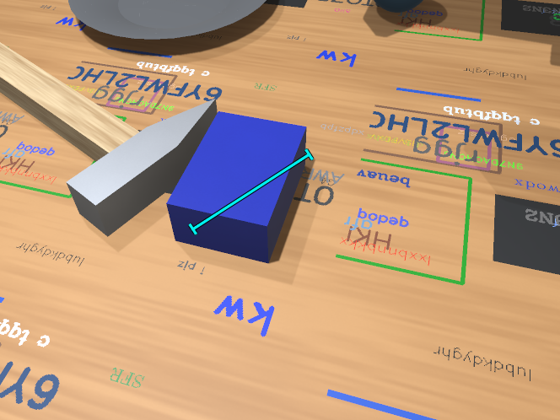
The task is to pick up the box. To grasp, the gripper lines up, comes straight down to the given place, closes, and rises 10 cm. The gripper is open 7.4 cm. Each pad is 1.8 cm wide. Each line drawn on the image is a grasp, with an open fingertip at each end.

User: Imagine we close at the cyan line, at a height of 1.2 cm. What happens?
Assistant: A finger hits the box on the way in.
